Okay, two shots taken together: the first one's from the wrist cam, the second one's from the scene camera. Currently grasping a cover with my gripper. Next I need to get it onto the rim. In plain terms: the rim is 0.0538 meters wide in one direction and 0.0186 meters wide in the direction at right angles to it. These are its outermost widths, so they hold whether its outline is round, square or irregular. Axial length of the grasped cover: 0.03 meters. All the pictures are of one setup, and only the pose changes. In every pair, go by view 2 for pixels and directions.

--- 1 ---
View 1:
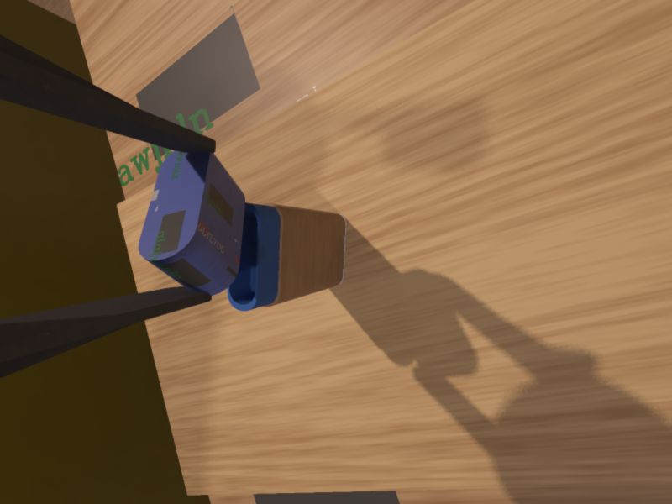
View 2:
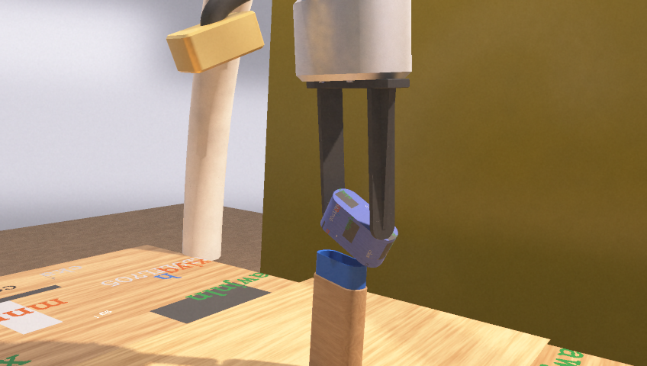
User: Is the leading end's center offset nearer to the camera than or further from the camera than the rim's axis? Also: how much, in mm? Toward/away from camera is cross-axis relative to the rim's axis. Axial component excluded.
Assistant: nearer, 6.8 mm
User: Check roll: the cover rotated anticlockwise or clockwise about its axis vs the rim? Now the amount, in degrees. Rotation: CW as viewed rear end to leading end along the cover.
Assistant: anticlockwise, 19.8°
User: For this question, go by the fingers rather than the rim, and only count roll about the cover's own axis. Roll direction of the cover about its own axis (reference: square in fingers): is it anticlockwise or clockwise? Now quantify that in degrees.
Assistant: anticlockwise, 18.7°
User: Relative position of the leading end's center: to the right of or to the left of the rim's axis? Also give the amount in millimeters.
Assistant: right, 6.9 mm
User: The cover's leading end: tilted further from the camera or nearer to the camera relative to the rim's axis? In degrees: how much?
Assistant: further, 29.5°
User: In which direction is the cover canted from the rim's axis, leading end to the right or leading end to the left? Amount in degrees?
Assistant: left, 17.3°
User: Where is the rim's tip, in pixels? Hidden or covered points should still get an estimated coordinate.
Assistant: (341, 257)
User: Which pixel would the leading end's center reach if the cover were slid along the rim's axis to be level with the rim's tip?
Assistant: (349, 260)
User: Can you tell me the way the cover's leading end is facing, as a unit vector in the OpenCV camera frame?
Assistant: [-0.32, 0.75, 0.59]

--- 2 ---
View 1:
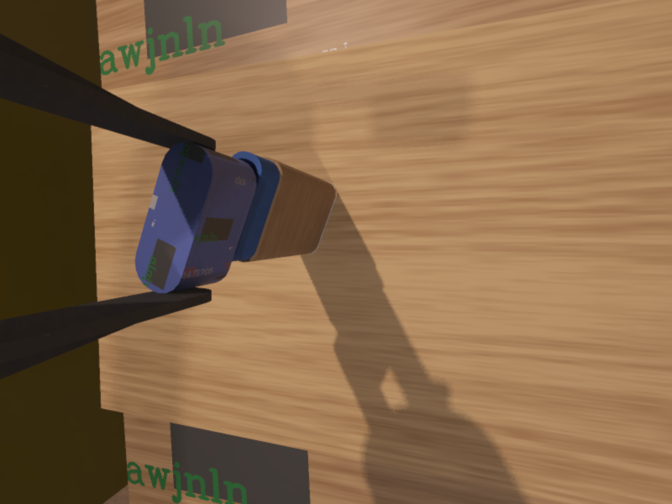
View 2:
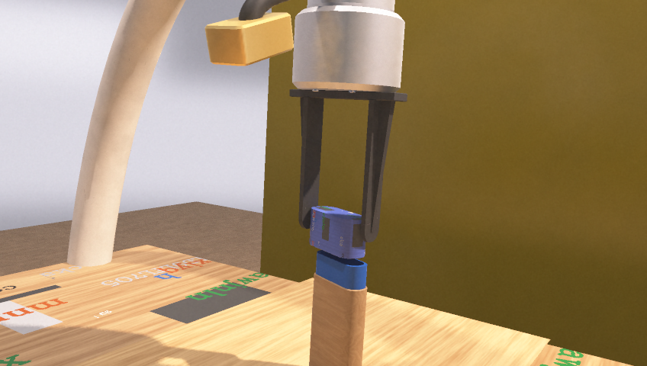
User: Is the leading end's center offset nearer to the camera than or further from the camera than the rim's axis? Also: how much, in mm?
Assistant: further, 5.5 mm
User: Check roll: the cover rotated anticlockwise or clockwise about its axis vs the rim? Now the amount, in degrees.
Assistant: clockwise, 0.7°
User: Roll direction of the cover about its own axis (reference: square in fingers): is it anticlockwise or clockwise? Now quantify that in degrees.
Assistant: clockwise, 19.0°
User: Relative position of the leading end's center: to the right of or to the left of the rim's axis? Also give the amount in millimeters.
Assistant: left, 4.5 mm
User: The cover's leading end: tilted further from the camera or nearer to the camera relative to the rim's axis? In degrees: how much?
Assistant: 0.0°
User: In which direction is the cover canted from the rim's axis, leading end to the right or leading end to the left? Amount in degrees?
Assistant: 0.0°
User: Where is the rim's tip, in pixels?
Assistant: (341, 257)
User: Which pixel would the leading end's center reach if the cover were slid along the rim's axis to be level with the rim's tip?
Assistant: (335, 255)
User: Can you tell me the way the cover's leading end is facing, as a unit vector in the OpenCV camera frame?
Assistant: [-0.06, 0.99, 0.13]

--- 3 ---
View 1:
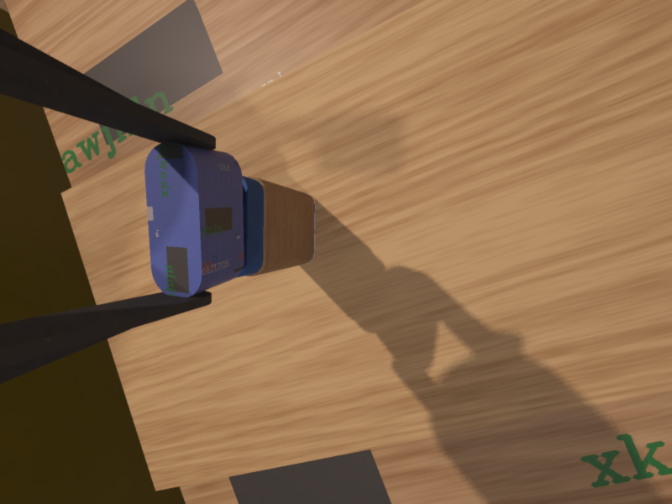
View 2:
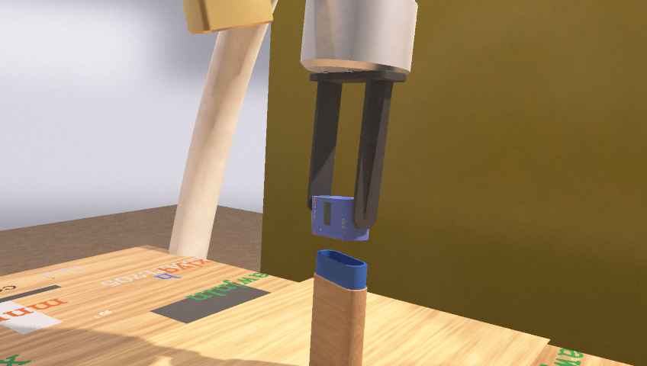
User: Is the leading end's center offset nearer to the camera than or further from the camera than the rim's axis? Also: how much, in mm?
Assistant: nearer, 6.6 mm
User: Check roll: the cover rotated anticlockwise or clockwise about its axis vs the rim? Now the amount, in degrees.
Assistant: clockwise, 1.6°
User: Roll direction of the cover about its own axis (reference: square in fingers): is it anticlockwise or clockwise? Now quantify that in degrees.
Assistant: clockwise, 0.1°
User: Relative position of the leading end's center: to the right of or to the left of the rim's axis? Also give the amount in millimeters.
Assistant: left, 2.8 mm
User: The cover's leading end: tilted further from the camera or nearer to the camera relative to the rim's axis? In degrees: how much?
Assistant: nearer, 5.7°
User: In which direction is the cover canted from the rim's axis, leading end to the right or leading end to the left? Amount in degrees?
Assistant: right, 2.5°
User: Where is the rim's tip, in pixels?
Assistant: (341, 257)
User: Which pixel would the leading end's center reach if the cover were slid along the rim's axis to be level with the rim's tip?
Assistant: (337, 259)
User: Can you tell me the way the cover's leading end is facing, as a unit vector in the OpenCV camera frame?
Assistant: [-0.02, 1.00, 0.03]
